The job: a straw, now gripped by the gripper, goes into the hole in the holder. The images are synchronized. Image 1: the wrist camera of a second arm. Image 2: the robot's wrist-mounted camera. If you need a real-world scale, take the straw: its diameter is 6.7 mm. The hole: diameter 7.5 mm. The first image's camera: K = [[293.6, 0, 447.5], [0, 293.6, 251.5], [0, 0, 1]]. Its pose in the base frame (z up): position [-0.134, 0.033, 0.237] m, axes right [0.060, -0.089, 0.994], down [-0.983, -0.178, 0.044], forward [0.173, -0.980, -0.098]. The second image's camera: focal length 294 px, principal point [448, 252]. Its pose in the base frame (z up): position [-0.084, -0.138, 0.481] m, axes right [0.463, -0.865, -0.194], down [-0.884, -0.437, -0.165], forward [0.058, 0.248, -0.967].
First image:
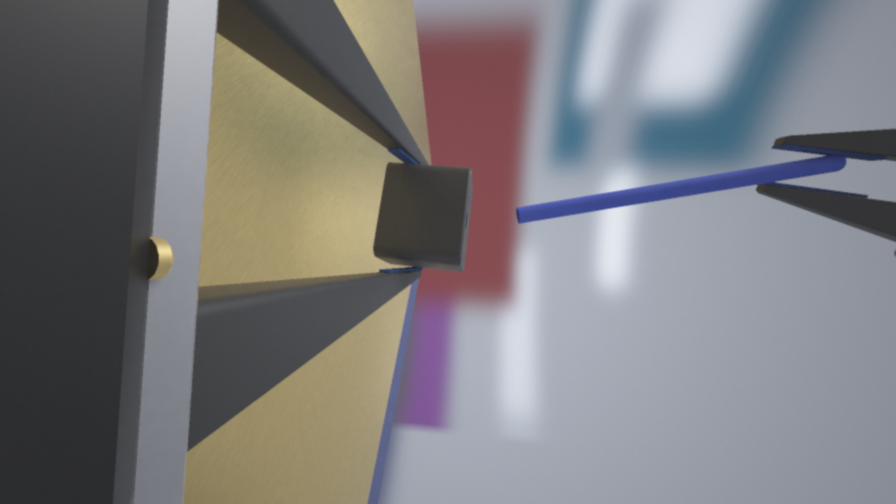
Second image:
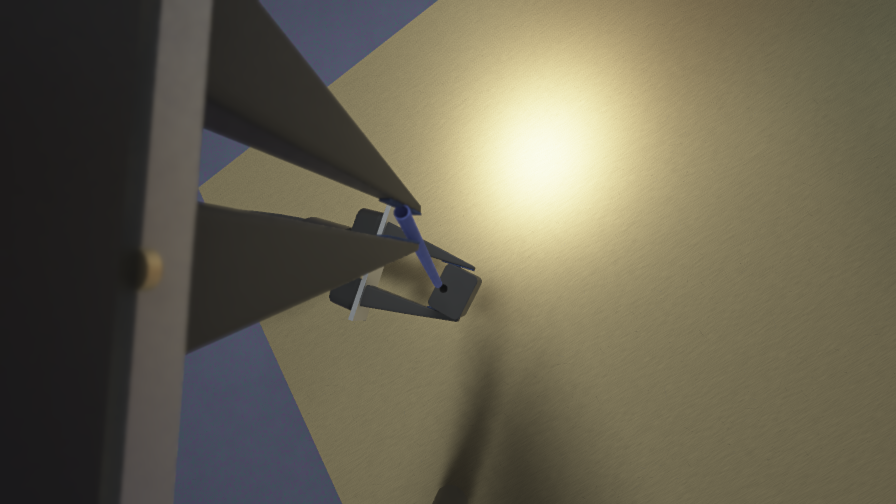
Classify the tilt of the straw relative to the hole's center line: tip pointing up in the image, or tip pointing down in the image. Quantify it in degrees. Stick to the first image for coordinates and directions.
down, 14 degrees

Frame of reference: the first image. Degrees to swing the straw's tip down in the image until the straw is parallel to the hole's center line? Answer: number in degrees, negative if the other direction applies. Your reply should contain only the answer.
-14

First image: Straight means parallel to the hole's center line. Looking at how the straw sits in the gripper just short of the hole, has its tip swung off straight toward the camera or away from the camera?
Its tip has swung 5° toward the camera.
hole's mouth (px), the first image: [466, 220]
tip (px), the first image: [517, 215]
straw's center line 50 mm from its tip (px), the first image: [644, 194]
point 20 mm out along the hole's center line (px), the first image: [515, 225]
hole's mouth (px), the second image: [443, 288]
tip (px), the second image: [437, 283]
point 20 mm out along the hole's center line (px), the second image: [437, 288]
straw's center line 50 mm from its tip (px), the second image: [428, 264]
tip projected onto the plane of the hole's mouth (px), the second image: [444, 283]
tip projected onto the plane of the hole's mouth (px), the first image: [467, 211]

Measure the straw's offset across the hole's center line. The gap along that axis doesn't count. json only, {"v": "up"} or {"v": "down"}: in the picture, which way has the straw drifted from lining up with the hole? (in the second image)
{"v": "up"}

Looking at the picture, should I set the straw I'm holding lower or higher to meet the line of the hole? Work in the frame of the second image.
lower
